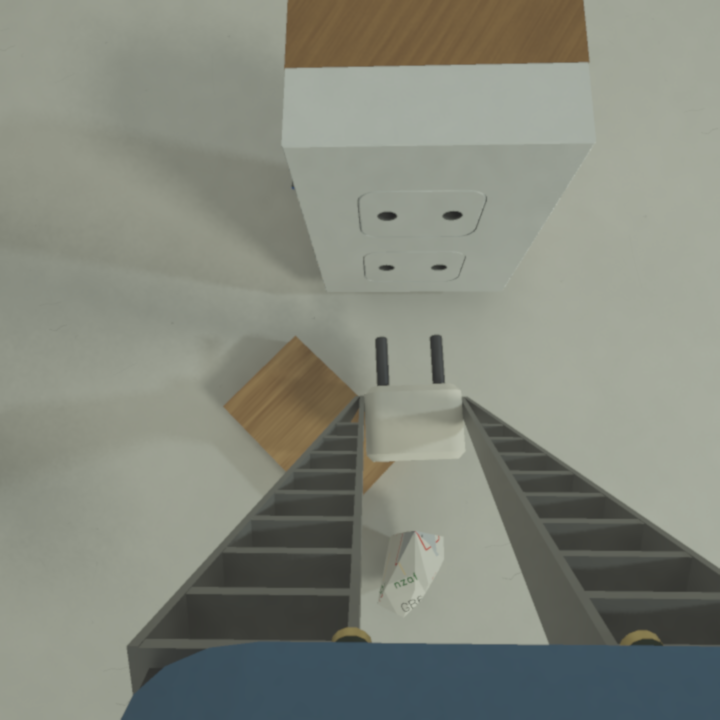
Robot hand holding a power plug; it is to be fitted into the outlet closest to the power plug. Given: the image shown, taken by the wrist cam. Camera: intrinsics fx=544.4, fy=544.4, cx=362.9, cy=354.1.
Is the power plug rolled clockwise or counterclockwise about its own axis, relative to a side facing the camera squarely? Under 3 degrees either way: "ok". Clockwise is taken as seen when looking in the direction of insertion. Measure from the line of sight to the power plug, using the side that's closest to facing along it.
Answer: Clockwise
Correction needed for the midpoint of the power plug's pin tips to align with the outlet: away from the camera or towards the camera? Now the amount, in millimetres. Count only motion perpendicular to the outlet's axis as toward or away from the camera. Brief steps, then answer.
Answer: Tip at (408, 336), outlet at (412, 267)
Gap along the axis ≈ 26.6 mm
Pushed straight in, it lands at (407, 264)
Its miss has a component of 3.0 px towards the camera
Scale that way ≈ 1.06 px/mm
Offset = 3.0 / 1.06 = 2.8 mm
Final answer: 2.8 mm away
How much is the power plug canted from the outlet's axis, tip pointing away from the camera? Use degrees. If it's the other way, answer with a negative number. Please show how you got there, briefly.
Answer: If it were straight, the power plug would be seen about 75° from end-on
It's seen about 77° from end-on
Its tail end leans 77 - 75 = 2° away from the camera, so its tip points towards the camera
Final answer: -2
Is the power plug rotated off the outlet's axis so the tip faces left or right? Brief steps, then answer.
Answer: Tip at (408, 336)
30 mm back along its center line: (413, 423)
If it were straight, that would be at (409, 423)
The difference has a component of 3.8 px right
At about 2.99 px/mm, that's 3.8 / 2.99 = 1.3 mm
Its tail end leans asin(1.3 / 30) = 2° that way, so its tip points left
Final answer: Left
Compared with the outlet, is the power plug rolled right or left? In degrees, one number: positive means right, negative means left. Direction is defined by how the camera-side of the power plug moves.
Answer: 2
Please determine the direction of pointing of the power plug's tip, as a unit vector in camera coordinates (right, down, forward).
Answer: [-0.04, -0.98, 0.20]
